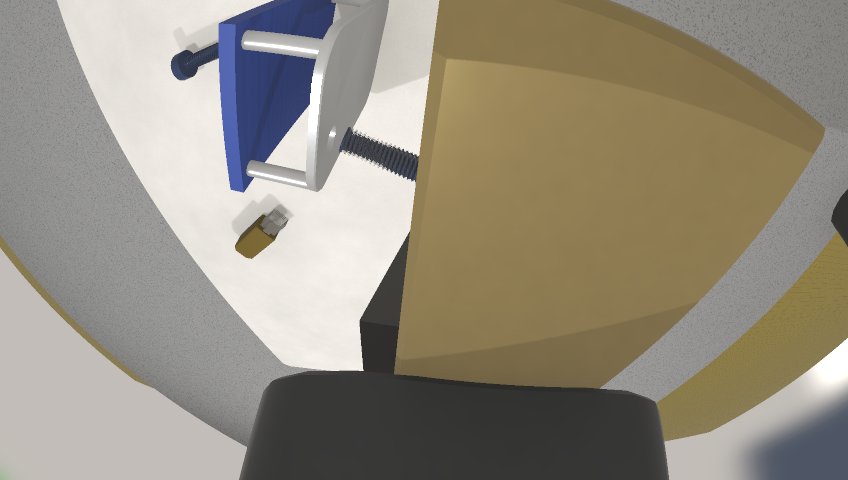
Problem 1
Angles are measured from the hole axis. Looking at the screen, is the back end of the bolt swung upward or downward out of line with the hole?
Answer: downward
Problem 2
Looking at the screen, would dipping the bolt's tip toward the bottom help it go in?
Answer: Yes
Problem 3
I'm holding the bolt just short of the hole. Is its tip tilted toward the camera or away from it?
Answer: Toward the camera.
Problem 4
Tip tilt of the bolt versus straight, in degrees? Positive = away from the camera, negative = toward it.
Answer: -5.4°
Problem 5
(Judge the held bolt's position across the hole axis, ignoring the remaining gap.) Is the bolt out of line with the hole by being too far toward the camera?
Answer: Yes
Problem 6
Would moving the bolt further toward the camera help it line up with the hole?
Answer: No
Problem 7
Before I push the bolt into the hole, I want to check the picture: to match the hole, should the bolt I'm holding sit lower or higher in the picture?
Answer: lower
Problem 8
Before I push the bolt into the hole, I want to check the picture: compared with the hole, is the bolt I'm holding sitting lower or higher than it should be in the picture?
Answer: higher
